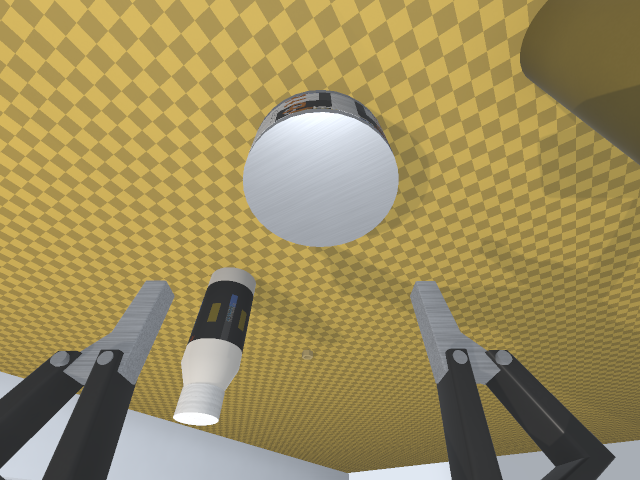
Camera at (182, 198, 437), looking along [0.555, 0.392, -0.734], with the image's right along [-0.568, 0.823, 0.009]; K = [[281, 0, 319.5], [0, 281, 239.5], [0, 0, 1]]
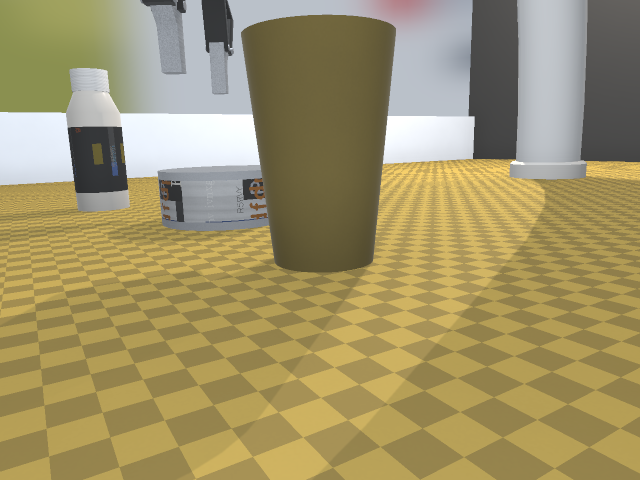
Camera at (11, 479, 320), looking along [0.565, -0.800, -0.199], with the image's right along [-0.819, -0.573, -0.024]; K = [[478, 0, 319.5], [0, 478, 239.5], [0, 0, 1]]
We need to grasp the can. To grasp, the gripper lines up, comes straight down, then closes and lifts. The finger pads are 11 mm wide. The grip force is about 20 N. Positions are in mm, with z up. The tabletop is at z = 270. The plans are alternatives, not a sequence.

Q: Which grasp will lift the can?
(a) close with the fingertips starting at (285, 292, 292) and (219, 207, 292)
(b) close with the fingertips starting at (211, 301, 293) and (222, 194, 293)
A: (a)

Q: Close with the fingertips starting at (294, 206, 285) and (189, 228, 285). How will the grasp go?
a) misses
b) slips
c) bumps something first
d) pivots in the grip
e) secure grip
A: b

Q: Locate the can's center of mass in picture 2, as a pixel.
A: (225, 194)

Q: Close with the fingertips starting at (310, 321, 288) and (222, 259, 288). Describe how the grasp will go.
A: A finger hits the can on the way in.

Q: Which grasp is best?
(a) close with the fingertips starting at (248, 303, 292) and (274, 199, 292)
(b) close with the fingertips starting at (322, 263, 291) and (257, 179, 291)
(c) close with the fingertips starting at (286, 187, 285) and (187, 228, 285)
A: (a)

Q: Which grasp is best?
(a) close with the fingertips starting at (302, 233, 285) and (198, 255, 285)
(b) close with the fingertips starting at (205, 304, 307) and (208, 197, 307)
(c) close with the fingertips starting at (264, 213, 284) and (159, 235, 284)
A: (a)

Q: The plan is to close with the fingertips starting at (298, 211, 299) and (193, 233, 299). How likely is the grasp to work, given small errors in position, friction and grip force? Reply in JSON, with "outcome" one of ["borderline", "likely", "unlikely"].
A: {"outcome": "borderline"}
